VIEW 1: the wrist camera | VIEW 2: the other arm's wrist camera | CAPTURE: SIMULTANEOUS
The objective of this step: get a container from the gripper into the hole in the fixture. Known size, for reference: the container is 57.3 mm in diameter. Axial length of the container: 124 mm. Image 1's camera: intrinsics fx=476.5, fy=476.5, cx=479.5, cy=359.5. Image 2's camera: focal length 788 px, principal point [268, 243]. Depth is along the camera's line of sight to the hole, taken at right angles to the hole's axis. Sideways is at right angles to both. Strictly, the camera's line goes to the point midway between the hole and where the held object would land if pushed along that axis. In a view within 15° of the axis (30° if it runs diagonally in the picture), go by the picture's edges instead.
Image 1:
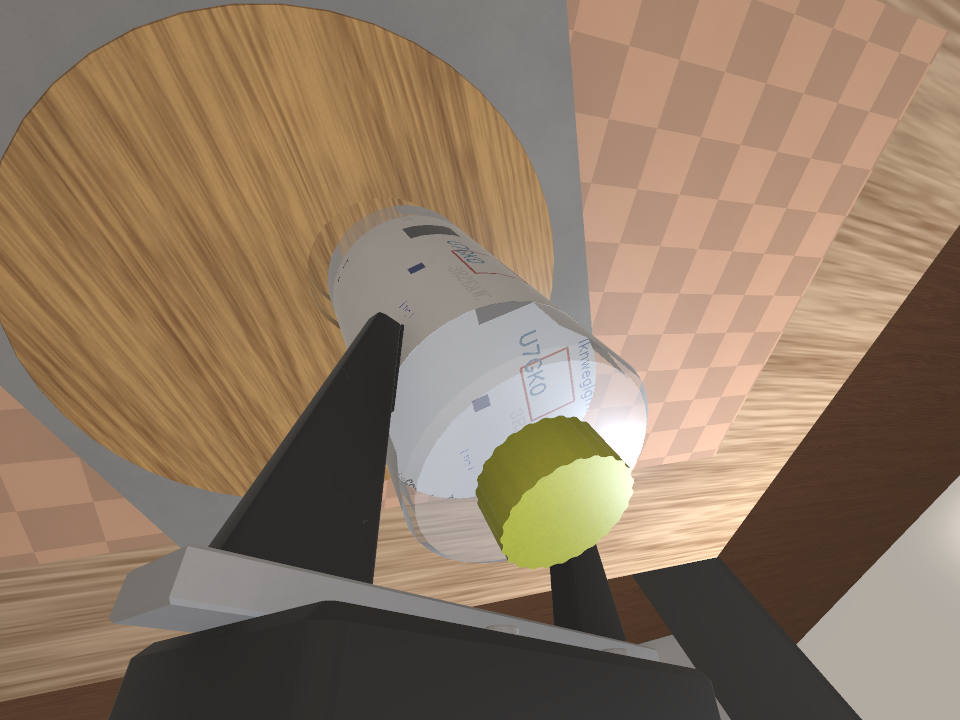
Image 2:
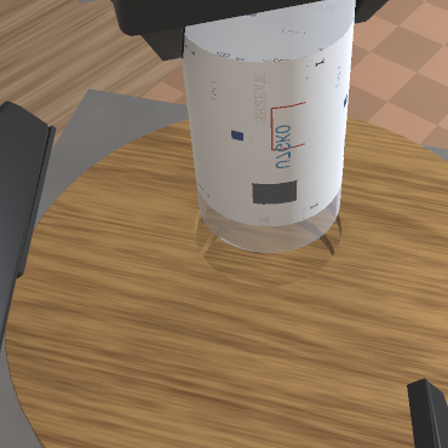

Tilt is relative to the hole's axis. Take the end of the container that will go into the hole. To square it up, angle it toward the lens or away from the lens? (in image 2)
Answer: Away from the lens
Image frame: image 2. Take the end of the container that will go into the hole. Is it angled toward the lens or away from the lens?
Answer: Toward the lens
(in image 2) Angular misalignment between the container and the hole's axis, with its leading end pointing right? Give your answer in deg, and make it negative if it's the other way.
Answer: 1
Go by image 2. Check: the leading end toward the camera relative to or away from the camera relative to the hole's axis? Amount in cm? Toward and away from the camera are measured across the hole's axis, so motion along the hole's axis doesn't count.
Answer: away, 0.49 cm
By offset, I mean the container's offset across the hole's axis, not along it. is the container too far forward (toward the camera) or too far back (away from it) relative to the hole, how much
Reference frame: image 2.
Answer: too far back, 4.9 mm
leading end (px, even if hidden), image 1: [402, 278]
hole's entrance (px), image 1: [386, 274]
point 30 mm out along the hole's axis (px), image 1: [403, 306]
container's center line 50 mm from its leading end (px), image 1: [443, 336]
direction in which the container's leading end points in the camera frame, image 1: [-0.38, -0.49, 0.78]
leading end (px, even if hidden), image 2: [269, 202]
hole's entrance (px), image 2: [267, 226]
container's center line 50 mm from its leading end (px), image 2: [267, 106]
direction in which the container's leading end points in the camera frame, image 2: [0.02, 0.66, 0.75]
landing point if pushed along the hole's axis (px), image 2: [269, 217]
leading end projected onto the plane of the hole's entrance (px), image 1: [397, 269]
